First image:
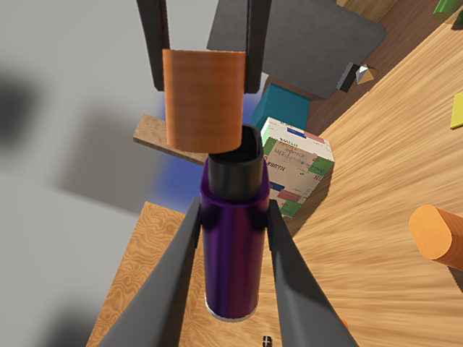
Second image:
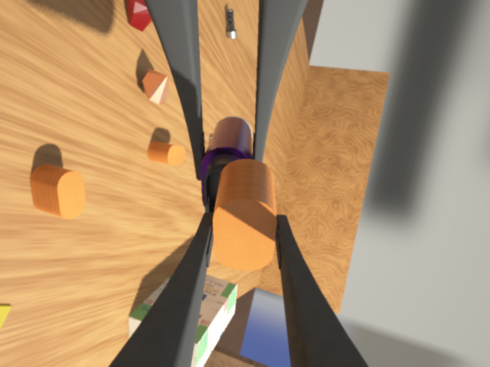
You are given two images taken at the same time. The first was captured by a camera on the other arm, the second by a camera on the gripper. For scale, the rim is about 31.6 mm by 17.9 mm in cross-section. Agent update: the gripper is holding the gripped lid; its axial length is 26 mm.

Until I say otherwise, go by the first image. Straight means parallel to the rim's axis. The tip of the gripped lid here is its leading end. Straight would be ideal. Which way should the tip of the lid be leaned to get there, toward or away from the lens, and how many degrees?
Away from the lens, 11°

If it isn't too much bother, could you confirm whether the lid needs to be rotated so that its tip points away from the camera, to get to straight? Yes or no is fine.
Yes

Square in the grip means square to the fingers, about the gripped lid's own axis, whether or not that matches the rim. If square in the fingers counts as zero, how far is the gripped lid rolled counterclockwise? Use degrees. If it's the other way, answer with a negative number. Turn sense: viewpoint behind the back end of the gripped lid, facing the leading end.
0

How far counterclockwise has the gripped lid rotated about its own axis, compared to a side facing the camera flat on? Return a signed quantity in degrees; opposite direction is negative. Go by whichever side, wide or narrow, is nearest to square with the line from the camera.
-6

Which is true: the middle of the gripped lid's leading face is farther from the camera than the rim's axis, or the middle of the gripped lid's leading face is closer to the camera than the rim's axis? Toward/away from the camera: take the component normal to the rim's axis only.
Closer
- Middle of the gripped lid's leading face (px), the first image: (207,135)
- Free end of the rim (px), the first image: (236,141)
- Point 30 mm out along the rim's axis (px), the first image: (238,48)
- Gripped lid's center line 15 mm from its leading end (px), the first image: (207,88)
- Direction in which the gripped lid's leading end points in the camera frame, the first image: [-0.04, 0.92, 0.38]
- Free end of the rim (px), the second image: (224,197)
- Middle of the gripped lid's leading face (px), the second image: (246,194)
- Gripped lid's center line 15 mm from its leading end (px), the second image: (245,218)
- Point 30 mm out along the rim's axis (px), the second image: (218,235)
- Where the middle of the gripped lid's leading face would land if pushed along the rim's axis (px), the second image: (246,191)
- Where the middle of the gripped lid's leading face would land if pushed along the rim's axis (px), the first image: (207,145)
